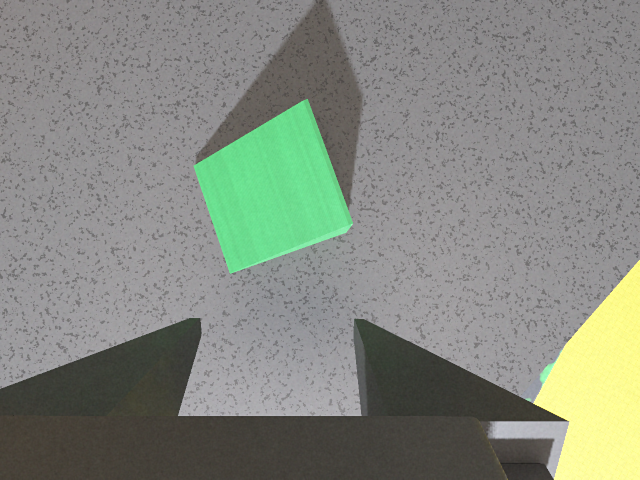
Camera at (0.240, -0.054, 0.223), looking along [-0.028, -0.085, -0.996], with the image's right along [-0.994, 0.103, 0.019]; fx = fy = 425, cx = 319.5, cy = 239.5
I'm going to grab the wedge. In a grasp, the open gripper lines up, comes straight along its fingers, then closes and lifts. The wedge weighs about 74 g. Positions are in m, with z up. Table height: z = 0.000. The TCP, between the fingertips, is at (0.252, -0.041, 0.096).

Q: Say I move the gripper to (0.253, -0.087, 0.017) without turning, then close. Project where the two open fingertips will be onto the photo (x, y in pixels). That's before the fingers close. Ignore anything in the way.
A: (232, 212) and (324, 213)

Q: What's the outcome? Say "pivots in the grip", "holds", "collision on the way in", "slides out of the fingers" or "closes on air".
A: collision on the way in
